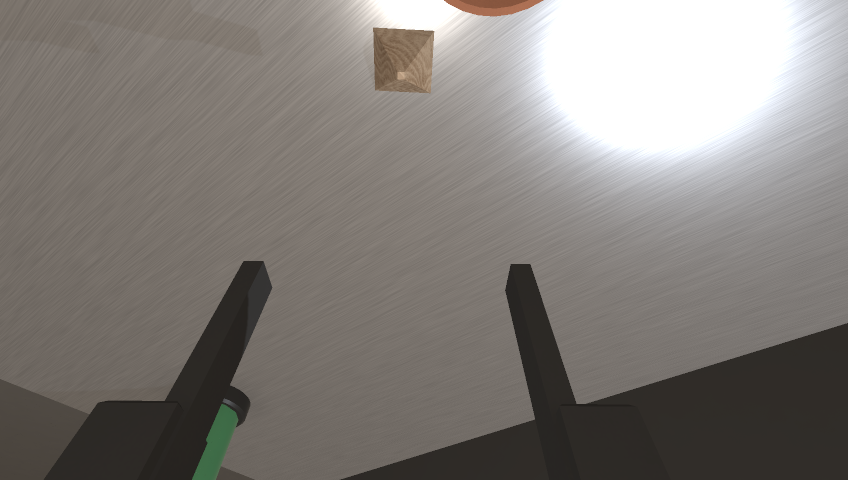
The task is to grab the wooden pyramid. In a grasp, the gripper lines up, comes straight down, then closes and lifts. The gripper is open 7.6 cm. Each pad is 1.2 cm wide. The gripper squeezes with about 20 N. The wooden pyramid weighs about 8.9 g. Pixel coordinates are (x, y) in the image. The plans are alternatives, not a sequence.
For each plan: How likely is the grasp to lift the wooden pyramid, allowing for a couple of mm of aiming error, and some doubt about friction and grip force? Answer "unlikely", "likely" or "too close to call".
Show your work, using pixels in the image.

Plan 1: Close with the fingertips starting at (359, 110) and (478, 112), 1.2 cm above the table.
Way in: clear.
Between the pads: nothing. They close 0.9 cm to the side of it.
Answer: unlikely

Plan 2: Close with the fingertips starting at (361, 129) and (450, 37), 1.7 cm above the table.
Way in: clear.
The fingers overlap it by 1.3 cm from their tips.
They meet a corner or a slope.
That's too steep for friction to hold.
Answer: unlikely
